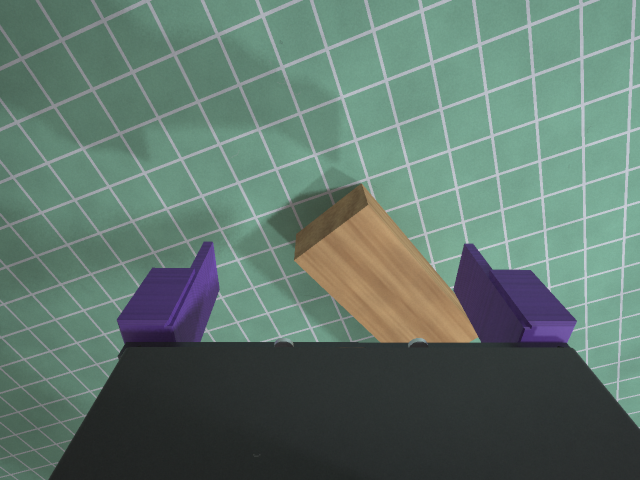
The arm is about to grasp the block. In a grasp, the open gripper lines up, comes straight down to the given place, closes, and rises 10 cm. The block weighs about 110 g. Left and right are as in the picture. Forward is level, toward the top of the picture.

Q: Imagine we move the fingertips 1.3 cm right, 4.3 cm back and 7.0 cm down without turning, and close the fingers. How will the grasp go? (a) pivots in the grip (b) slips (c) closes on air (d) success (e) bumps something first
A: e

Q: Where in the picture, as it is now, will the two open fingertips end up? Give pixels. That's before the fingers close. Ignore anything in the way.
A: [273, 261] and [427, 262]

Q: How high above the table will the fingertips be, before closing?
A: 1.1 cm

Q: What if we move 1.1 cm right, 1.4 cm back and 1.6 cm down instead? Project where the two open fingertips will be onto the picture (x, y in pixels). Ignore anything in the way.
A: [254, 272] and [465, 273]

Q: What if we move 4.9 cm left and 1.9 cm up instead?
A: [58, 298] and [334, 299]
